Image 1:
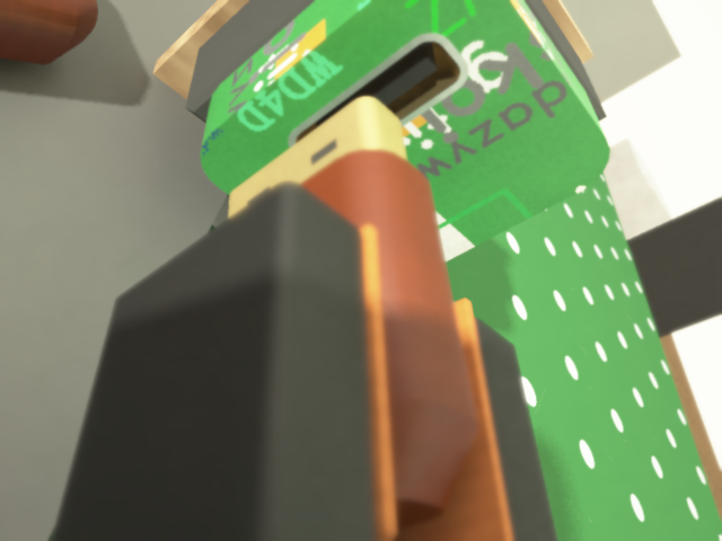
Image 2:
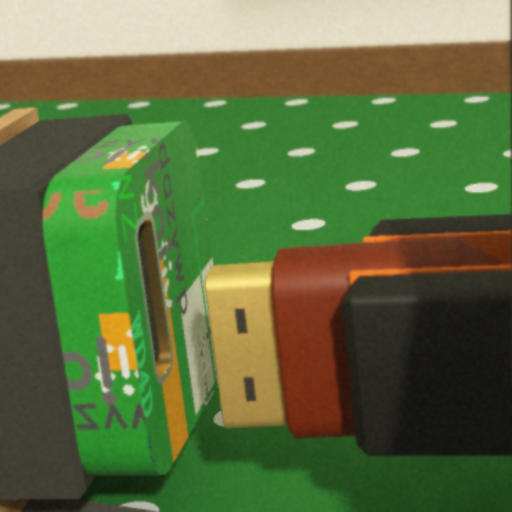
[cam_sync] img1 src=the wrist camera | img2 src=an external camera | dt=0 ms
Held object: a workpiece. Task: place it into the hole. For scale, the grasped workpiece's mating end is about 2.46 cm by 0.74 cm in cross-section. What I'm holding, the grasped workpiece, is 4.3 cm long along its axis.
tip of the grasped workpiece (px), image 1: (310, 163)
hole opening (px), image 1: (374, 109)
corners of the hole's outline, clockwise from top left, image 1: (288, 141), (432, 33), (467, 74), (326, 171)
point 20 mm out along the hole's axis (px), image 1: (383, 216)
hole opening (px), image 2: (154, 297)
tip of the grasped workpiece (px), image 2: (218, 347)
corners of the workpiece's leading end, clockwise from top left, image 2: (212, 261), (232, 411), (223, 433), (203, 279)
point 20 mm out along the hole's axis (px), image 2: (278, 292)
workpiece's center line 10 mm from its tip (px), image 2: (283, 343)
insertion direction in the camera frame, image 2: [-0.97, 0.07, 0.24]
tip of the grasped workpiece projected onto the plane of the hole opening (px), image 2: (149, 349)
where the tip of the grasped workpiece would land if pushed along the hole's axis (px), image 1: (312, 108)
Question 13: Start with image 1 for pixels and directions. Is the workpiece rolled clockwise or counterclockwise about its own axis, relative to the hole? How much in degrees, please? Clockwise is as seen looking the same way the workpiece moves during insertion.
0°
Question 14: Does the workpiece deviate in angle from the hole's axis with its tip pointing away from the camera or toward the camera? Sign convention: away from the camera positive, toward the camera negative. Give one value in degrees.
-3
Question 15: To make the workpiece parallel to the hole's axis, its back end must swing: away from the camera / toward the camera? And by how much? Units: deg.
toward, 3°
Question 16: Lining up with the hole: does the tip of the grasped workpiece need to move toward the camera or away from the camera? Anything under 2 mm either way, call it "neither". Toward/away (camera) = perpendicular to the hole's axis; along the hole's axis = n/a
neither
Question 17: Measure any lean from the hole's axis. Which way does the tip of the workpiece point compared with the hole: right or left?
Left
